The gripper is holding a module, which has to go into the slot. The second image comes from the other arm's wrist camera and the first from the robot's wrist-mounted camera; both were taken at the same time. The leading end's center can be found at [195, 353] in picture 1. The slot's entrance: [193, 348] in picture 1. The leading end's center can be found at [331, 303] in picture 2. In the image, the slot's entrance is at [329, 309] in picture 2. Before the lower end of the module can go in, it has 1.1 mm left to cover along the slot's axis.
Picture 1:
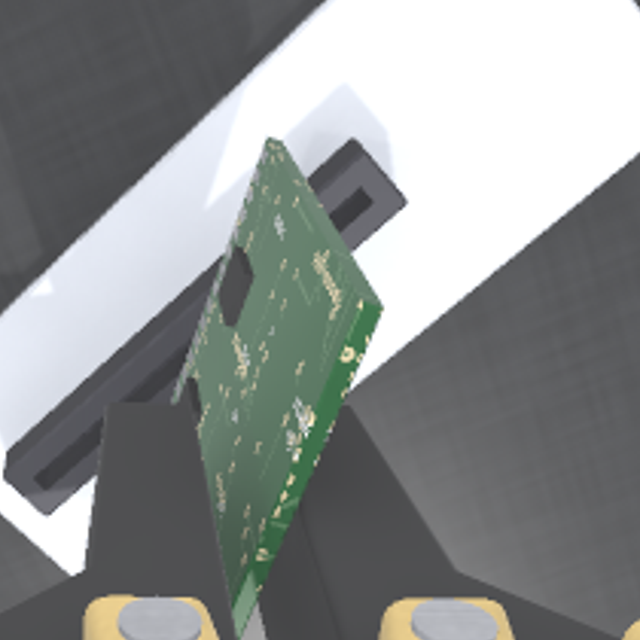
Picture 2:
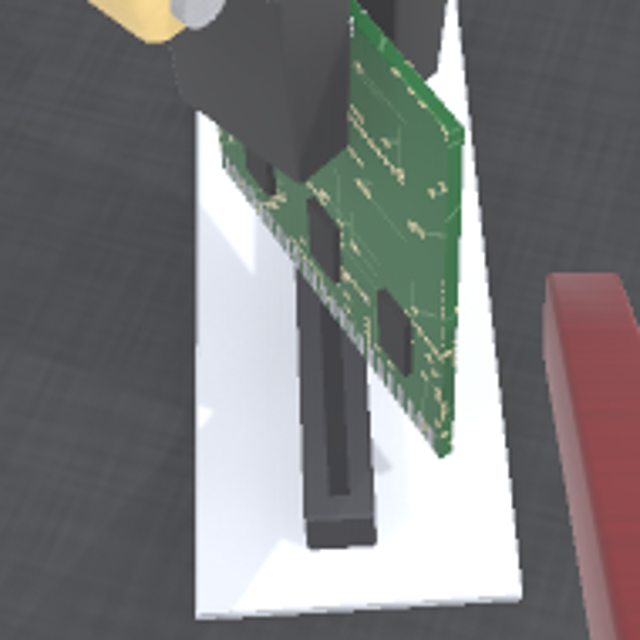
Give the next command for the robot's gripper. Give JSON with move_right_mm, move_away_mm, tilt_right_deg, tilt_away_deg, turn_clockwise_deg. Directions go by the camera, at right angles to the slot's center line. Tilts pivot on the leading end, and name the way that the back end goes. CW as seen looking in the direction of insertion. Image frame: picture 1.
{"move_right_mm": -0.2, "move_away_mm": -0.2, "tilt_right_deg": 0, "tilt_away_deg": 0, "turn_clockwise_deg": 29}
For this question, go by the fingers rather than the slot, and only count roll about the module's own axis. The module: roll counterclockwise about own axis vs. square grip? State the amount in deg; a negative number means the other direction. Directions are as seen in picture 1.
-16
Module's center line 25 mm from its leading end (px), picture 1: [212, 447]
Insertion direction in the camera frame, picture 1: [0.01, -0.48, 0.87]
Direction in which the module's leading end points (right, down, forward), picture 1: [0.01, -0.48, 0.87]
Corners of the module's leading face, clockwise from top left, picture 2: [224, 171], [236, 166], [450, 450], [437, 457]
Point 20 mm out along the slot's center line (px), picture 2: [322, 200]
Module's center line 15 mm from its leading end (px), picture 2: [326, 222]
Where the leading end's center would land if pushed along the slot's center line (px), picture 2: [331, 308]
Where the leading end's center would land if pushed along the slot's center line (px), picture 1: [195, 349]
